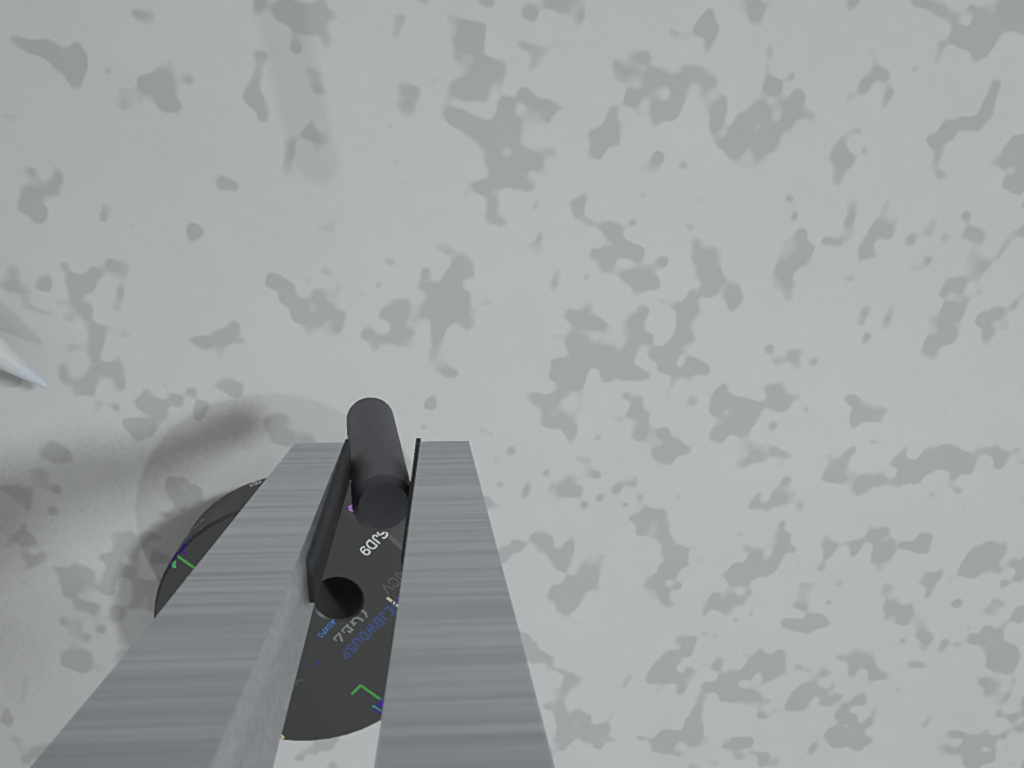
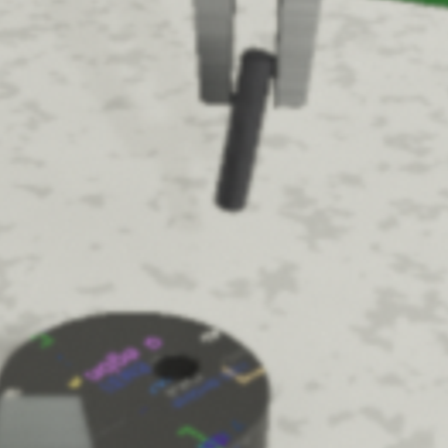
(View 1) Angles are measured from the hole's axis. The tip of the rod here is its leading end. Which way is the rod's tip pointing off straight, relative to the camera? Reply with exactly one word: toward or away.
away

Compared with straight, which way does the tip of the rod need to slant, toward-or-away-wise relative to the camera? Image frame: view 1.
Toward the camera

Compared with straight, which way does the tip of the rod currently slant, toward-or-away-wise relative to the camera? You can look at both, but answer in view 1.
Away from the camera

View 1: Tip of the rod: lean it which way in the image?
Right

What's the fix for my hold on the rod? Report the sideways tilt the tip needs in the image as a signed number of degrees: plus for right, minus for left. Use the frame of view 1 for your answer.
7°

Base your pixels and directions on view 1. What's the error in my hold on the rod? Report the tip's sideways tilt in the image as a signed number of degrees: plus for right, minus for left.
-7°

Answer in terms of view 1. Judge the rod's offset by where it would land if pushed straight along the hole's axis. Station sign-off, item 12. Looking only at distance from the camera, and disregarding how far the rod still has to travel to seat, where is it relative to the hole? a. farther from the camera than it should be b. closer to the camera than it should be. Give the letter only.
b

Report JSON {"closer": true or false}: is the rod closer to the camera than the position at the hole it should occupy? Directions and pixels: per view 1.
{"closer": true}

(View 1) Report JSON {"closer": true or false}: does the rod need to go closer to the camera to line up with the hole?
{"closer": false}
